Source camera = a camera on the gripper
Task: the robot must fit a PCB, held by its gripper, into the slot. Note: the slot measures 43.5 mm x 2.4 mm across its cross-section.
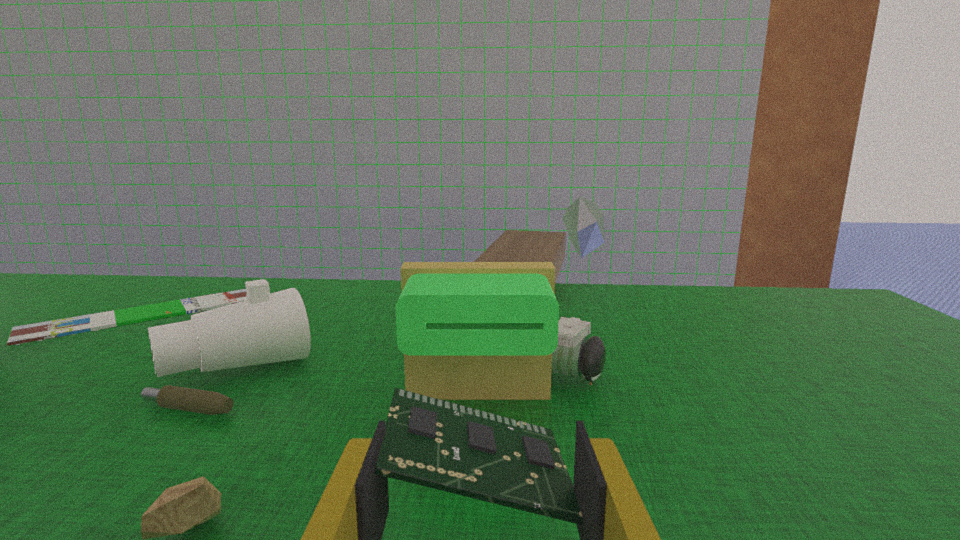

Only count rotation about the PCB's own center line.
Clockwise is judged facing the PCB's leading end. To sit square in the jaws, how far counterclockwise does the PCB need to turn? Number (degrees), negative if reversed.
-18

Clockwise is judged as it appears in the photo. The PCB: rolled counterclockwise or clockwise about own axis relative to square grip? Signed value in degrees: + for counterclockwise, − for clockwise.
-18
